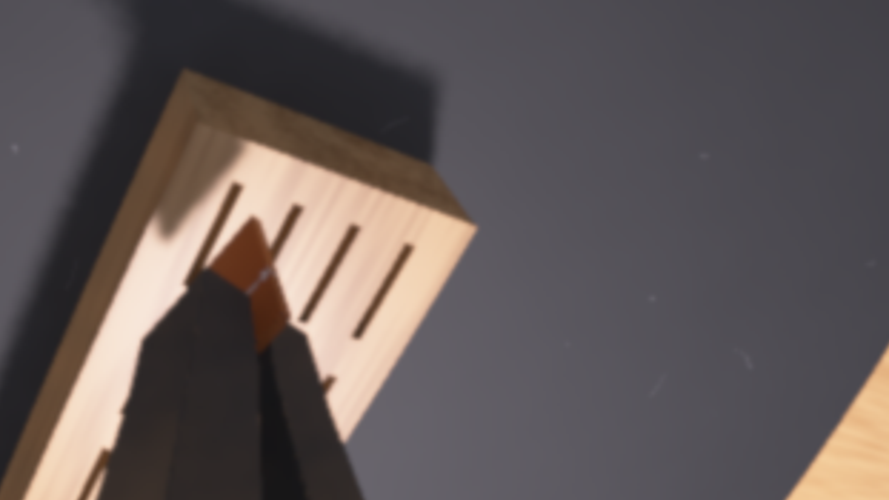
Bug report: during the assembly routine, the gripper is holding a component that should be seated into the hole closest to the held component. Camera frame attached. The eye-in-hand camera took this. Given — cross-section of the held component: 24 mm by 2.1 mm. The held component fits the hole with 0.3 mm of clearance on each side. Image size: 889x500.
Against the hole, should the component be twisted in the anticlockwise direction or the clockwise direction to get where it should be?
anticlockwise
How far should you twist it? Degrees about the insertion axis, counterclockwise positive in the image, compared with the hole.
+14
